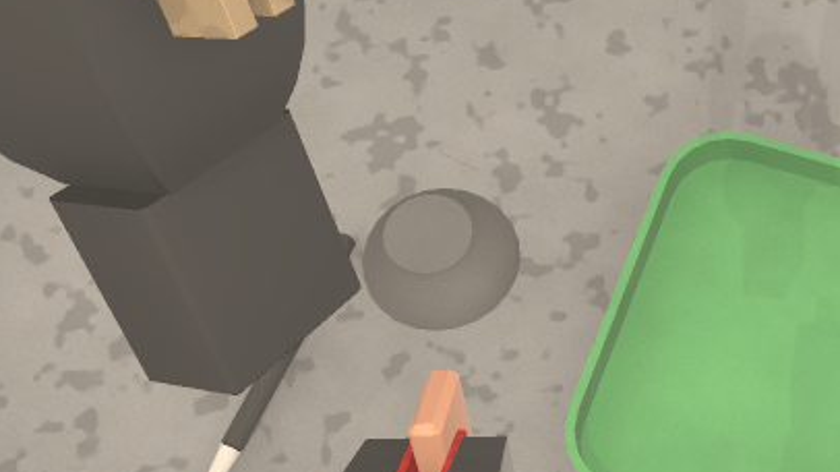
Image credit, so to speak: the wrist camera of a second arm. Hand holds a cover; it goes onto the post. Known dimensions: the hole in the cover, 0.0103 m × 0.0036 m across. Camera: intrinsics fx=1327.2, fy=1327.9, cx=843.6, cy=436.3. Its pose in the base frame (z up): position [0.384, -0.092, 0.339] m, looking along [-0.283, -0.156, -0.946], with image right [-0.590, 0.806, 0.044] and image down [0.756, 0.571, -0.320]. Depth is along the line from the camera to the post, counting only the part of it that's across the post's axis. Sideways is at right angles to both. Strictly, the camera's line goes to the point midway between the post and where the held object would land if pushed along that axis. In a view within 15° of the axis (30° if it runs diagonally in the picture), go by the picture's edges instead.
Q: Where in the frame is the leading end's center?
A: (259, 333)

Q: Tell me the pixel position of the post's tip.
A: (432, 396)

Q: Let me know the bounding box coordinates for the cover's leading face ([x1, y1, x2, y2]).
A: [146, 276, 365, 398]

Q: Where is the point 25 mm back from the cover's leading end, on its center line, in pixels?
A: (130, 61)

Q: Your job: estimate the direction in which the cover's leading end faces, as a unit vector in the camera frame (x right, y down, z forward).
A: [0.12, 0.78, 0.62]

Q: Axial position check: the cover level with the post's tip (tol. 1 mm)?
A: No

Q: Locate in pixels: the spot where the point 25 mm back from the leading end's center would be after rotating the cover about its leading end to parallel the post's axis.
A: (165, 58)

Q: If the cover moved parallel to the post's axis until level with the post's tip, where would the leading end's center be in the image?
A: (284, 404)

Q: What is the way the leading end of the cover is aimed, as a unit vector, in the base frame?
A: [0.34, 0.44, -0.83]

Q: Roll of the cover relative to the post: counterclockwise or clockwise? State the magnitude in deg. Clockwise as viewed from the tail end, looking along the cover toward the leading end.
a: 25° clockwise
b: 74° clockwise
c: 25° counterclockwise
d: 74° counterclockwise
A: a

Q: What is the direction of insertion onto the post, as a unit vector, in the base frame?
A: [0.41, 0.36, -0.84]

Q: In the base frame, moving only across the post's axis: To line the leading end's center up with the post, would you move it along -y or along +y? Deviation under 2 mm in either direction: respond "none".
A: +y

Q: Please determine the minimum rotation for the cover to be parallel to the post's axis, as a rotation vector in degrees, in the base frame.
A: [-4, -3, -3]

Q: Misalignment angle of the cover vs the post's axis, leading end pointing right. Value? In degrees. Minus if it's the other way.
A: 6

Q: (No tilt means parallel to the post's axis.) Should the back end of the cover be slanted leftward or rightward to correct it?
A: It should be slanted rightward.

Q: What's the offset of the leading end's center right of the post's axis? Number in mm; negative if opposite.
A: -12.4

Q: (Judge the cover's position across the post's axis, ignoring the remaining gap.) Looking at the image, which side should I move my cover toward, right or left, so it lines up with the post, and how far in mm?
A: Right, 12.4 mm
